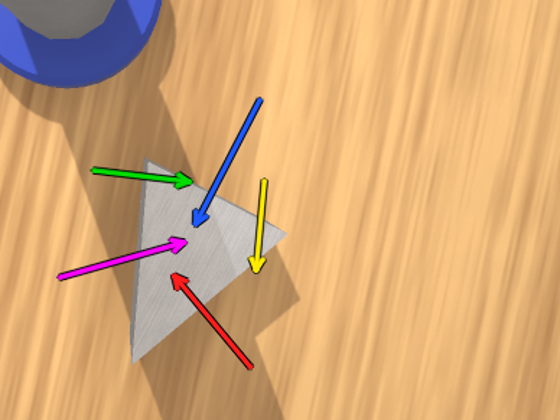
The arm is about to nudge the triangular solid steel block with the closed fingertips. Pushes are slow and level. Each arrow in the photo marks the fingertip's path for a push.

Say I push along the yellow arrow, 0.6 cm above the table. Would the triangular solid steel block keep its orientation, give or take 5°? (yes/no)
no
